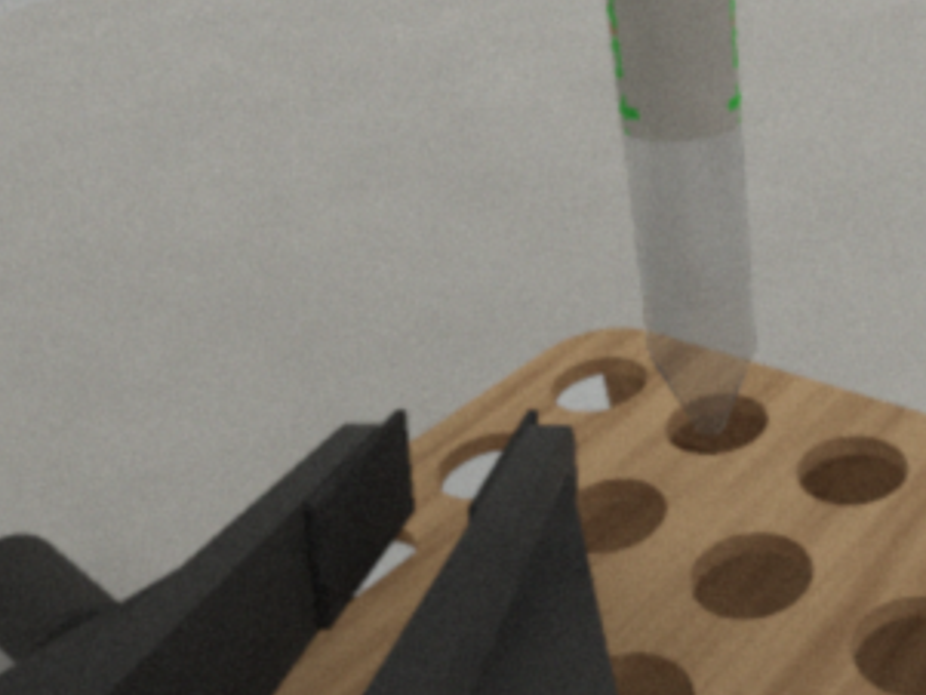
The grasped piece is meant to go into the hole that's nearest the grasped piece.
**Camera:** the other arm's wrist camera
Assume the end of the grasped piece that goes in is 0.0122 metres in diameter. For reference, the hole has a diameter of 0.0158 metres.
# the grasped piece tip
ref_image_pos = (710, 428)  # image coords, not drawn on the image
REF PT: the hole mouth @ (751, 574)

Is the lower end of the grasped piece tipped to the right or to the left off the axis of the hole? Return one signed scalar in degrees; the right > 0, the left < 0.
-3
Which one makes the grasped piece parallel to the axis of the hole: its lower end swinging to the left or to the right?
right
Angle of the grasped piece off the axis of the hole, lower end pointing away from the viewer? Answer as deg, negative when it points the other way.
-2
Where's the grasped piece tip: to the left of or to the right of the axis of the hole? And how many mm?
2.2 mm left
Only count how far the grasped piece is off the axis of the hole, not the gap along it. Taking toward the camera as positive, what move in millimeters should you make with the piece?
1.8 mm
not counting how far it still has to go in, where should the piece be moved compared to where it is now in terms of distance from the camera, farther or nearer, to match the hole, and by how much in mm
nearer, 1.8 mm
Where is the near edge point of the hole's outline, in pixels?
(758, 618)
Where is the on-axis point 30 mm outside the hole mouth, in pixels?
(721, 374)
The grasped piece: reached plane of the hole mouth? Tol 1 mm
no
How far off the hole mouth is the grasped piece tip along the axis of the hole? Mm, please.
21.8 mm
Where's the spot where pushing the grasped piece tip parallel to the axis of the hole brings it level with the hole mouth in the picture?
(732, 567)
